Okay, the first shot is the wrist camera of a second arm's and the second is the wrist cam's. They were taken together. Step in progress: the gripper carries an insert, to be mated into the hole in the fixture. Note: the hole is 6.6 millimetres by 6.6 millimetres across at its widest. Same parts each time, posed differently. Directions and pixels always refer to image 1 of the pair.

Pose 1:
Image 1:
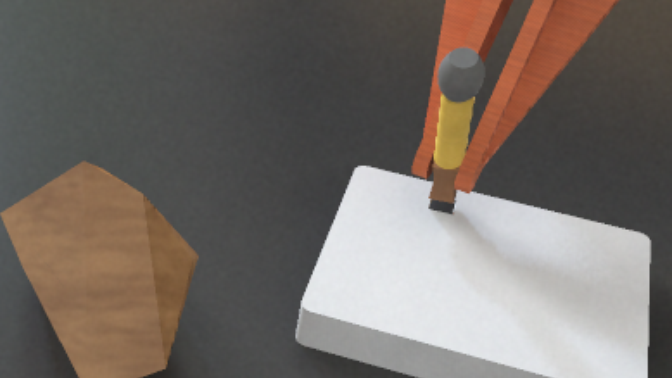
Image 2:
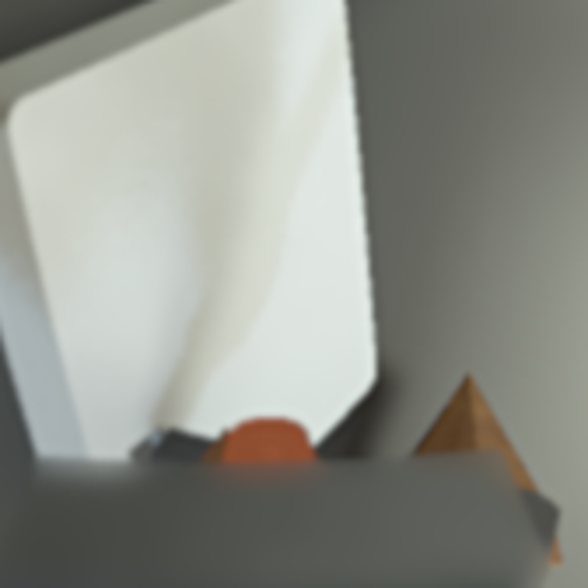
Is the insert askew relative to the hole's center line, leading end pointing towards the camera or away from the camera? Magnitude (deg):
Away, 14 deg
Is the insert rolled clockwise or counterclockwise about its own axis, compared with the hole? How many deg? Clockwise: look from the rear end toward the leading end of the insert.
Clockwise, 1 deg
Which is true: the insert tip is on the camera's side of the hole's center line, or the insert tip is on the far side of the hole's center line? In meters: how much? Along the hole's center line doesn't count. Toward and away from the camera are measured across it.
Camera's side, 0.001 m
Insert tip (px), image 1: (442, 204)
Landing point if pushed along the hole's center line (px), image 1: (441, 207)

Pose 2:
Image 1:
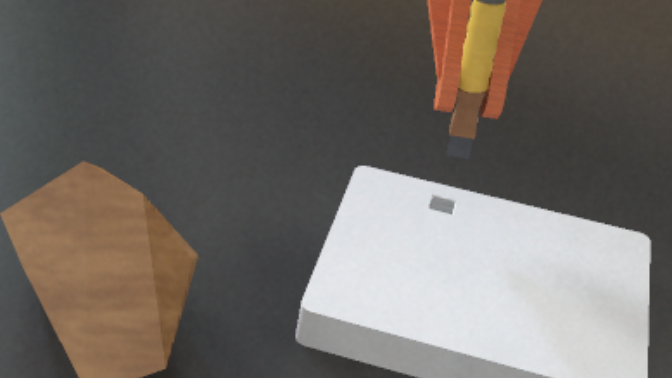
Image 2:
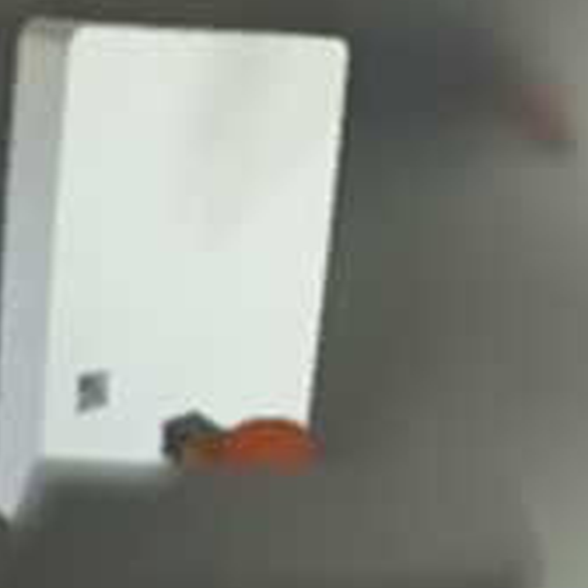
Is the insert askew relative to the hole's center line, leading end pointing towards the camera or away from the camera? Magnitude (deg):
Towards, 5 deg
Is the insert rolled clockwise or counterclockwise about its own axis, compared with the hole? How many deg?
Counterclockwise, 3 deg
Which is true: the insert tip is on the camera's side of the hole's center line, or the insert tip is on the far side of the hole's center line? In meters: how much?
0.000 m
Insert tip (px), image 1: (458, 152)
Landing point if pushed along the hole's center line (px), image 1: (443, 204)

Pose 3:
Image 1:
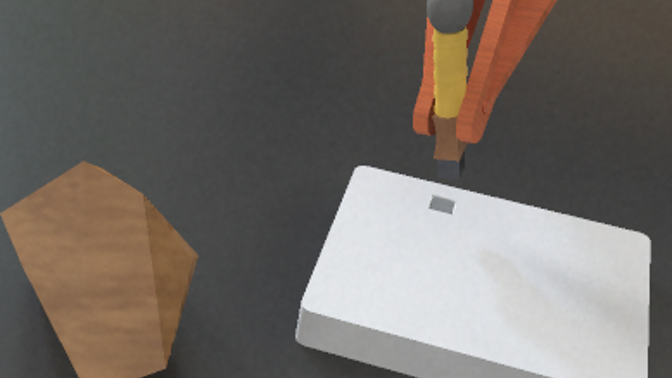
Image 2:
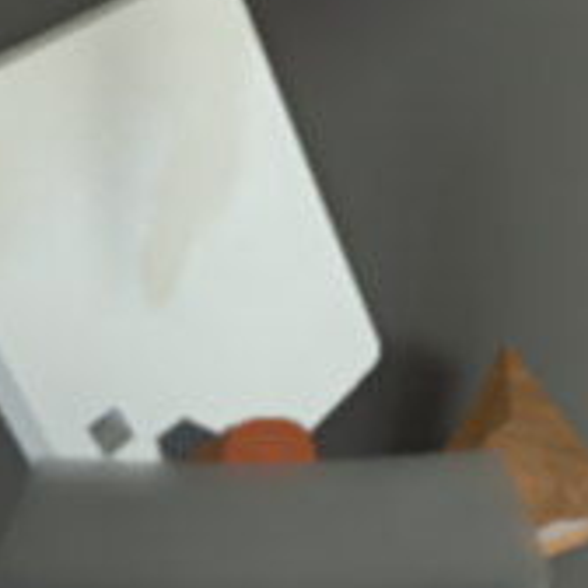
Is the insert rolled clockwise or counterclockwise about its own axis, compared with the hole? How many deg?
Clockwise, 6 deg
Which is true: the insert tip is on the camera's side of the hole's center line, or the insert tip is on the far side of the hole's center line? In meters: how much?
Camera's side, 0.002 m
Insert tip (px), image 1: (451, 172)
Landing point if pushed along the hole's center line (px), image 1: (441, 208)
